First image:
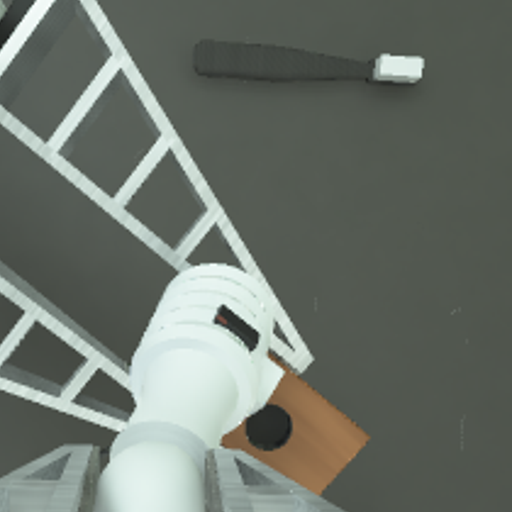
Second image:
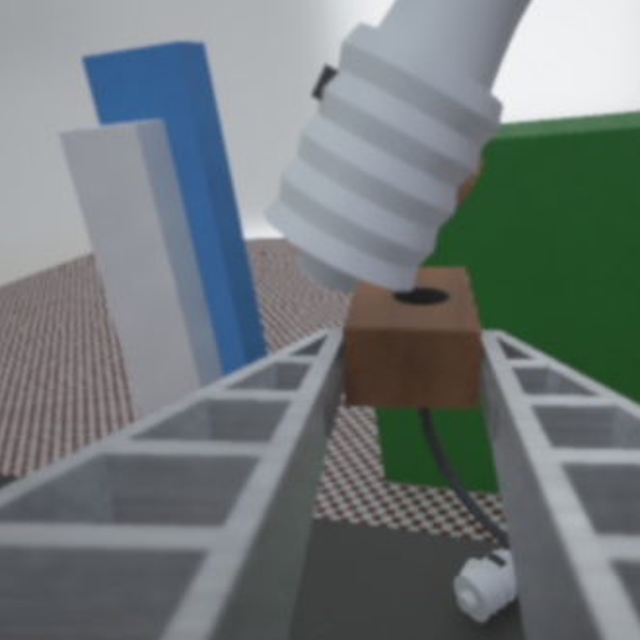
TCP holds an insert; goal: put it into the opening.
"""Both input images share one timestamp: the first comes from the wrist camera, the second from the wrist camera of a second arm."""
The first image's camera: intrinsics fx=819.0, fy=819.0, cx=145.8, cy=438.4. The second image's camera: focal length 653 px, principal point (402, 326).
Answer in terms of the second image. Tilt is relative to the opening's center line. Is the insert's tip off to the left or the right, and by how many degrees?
The left, 27.3°
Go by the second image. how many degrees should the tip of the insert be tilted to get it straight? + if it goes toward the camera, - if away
-3.5°
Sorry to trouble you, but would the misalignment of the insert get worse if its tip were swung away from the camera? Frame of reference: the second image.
No
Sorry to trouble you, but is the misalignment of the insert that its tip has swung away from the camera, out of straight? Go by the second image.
No
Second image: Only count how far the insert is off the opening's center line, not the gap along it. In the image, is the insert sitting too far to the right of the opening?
No
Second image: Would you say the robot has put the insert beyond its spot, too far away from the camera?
No
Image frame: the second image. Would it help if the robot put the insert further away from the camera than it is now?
Yes
